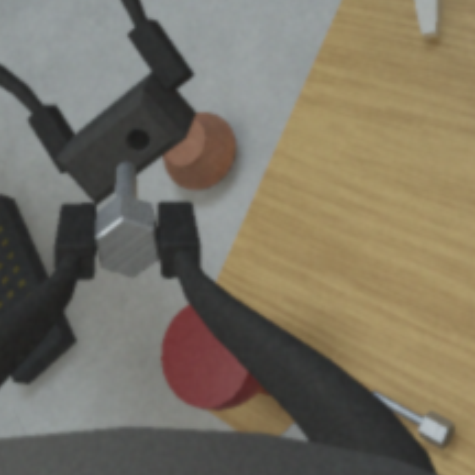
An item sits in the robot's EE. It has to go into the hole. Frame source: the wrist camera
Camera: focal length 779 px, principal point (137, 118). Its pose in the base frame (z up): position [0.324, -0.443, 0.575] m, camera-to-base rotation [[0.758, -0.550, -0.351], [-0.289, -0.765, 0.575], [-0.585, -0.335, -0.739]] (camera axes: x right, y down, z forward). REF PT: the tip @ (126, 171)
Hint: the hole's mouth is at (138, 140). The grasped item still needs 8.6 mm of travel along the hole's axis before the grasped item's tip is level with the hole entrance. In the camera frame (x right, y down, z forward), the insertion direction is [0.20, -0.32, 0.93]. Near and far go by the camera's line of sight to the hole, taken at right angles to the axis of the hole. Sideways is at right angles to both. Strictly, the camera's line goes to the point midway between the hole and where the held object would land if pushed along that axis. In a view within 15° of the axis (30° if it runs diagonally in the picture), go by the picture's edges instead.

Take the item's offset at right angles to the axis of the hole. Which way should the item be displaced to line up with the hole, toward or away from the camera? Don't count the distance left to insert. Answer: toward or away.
toward
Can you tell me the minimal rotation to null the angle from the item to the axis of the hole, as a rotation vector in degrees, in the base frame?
[-8, -7, -7]
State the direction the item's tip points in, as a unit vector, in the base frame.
[-0.17, 0.80, -0.58]
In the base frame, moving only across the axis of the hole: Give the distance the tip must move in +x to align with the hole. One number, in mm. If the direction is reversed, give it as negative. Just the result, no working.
3.7
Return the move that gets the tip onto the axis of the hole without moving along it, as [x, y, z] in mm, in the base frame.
[3.7, 1.9, 2.0]
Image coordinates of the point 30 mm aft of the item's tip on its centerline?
(127, 230)
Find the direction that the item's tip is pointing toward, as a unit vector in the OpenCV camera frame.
[-0.02, -0.33, 0.94]
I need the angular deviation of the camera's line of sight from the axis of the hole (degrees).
23°
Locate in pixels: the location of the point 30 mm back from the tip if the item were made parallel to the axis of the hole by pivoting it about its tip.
(94, 229)
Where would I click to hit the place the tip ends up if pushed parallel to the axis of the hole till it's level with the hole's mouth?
(133, 157)
